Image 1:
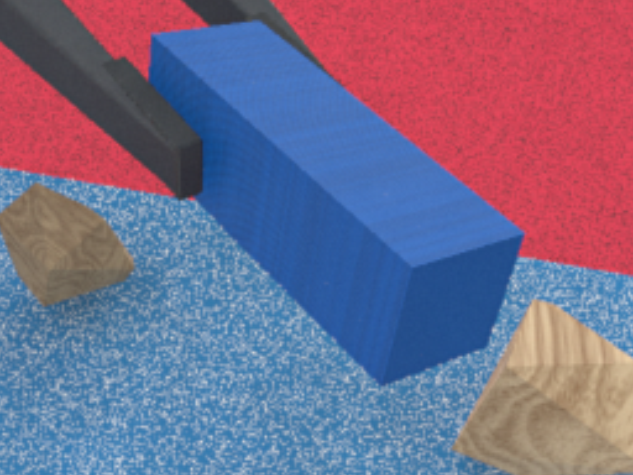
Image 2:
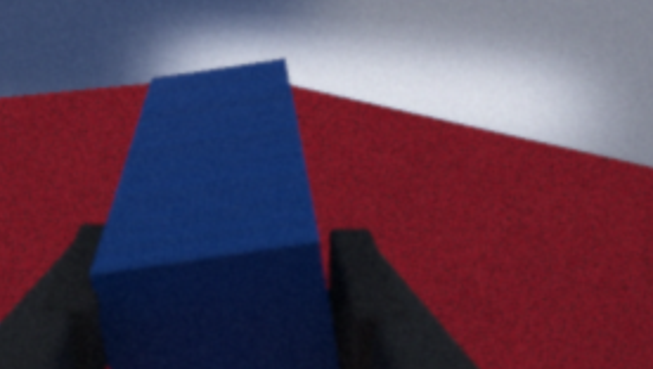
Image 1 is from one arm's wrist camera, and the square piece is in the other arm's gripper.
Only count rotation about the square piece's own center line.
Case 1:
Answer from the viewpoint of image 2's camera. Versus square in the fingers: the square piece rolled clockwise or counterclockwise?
counterclockwise
